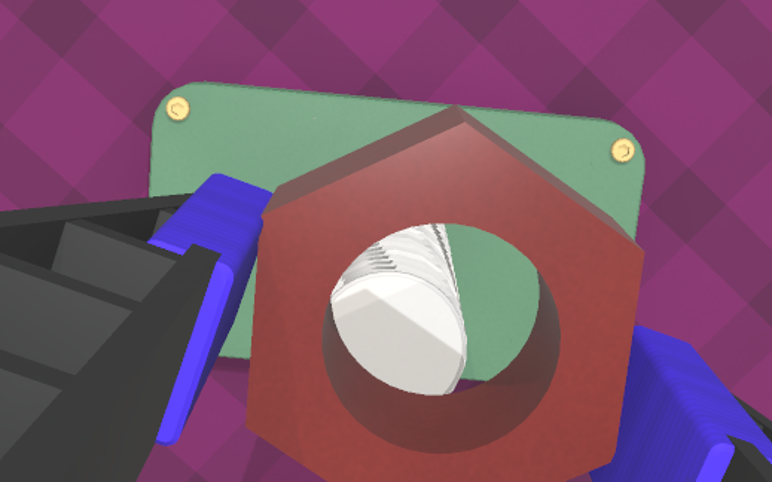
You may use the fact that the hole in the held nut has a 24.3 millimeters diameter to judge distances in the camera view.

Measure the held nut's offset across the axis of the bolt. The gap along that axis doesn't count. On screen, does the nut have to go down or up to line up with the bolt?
Down

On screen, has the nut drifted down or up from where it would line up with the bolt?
Up

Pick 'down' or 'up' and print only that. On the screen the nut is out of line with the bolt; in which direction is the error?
up

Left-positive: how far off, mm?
-5 mm
